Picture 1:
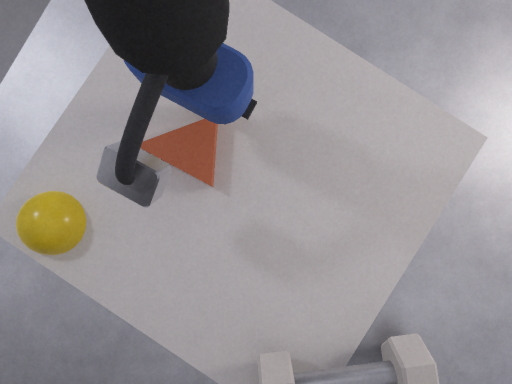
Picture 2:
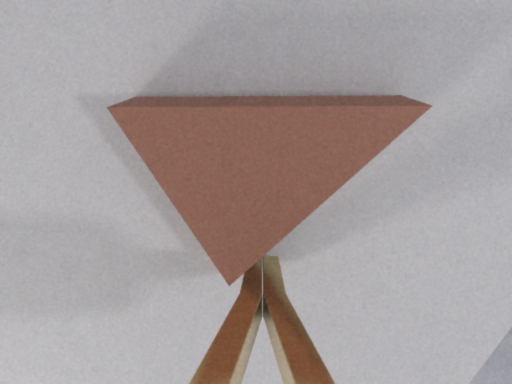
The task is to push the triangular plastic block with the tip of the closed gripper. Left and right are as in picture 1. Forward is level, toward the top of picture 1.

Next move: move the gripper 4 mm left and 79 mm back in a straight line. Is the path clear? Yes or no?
No
